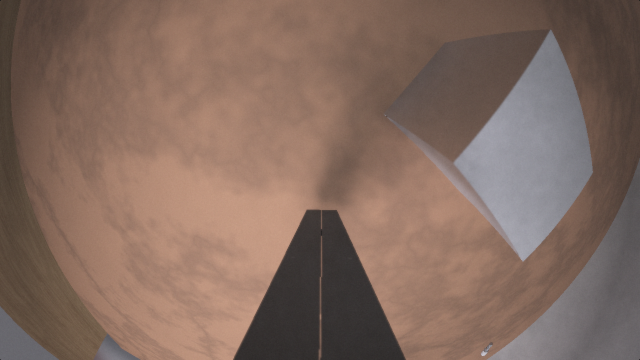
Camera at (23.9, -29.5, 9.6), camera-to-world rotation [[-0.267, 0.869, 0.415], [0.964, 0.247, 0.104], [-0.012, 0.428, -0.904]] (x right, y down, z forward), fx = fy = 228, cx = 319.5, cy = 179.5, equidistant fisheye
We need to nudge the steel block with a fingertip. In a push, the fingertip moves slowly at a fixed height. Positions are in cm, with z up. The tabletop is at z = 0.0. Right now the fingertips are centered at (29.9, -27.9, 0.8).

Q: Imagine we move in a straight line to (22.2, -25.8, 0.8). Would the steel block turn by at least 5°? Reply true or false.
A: true

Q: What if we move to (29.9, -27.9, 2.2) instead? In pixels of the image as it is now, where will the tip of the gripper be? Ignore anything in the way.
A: (321, 238)
